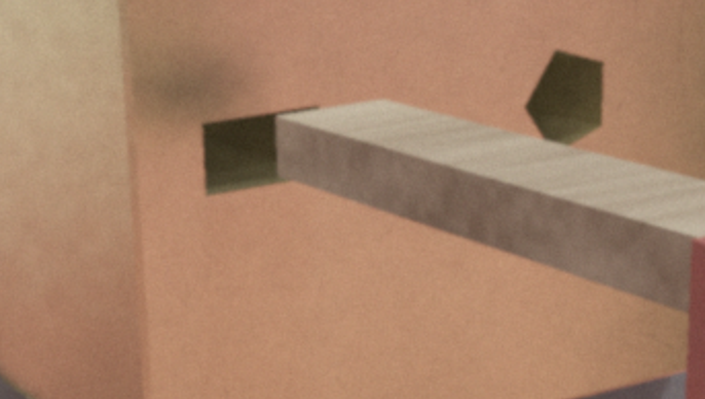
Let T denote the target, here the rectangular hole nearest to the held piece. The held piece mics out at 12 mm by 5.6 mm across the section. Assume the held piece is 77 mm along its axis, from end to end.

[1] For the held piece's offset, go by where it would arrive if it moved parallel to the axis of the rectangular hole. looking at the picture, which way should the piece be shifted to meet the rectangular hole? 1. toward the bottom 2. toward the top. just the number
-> 1
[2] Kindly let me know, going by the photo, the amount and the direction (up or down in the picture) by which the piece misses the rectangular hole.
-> Up, 3.2 mm
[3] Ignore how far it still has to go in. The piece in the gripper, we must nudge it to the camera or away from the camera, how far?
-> Away from the camera, 1.3 mm.
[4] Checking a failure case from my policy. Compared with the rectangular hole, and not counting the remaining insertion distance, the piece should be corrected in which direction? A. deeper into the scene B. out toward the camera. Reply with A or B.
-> A
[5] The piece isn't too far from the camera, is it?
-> No, it isn't.
